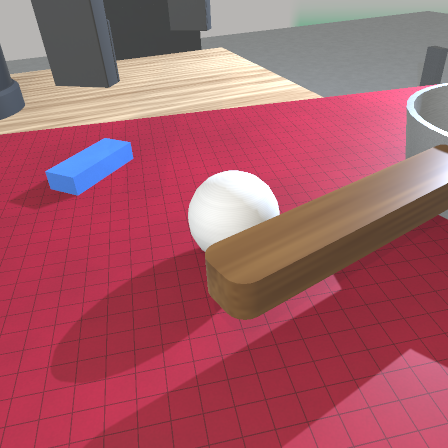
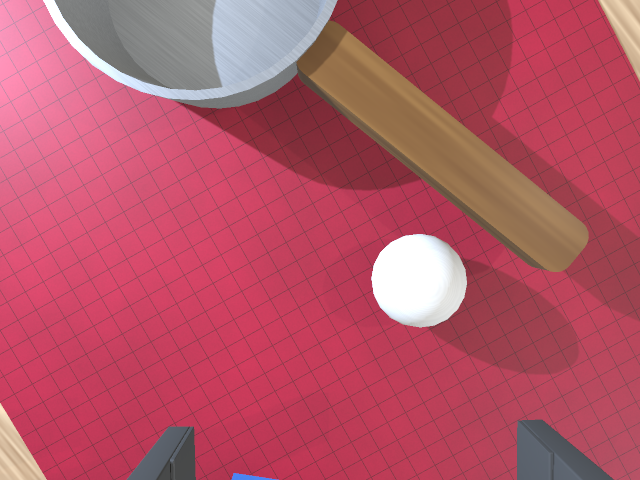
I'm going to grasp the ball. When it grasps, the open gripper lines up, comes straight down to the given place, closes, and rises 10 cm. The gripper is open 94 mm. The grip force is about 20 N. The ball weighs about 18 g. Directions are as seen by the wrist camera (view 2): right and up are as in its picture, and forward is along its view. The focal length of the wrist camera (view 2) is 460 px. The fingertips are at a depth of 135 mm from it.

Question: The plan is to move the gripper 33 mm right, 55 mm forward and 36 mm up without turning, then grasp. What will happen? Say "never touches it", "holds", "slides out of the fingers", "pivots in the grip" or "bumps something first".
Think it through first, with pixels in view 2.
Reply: Open fingertips: (311, 307) and (539, 303)
Their height above the table: 22 mm
Way in: clear.
The fingers overlap it by 16 mm from their tips.
Width at the pads: 36 mm
Once gripped, the pads press on it about 10° from head-on.
Weight: about 18 g
Center of mass: (418, 280), 9 mm horizontally from the middle of where it's gripped
The pads can hold that.
Answer: holds

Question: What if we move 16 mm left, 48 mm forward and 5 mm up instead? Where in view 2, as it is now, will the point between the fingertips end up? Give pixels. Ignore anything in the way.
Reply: (307, 387)

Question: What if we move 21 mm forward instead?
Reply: (351, 427)

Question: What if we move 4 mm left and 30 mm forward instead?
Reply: (337, 416)

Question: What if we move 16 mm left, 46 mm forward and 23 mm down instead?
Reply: (306, 458)
